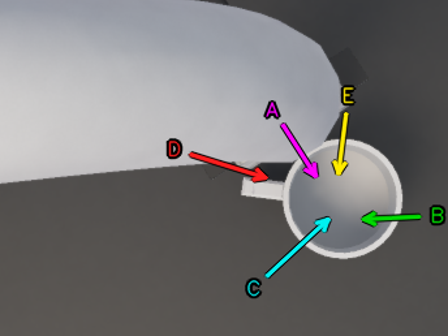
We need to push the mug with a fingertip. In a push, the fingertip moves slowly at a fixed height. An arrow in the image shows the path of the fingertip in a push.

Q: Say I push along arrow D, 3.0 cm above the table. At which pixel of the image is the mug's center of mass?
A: (331, 197)

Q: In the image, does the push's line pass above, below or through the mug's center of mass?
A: Through it

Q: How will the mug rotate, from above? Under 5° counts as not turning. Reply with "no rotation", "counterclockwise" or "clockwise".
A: no rotation
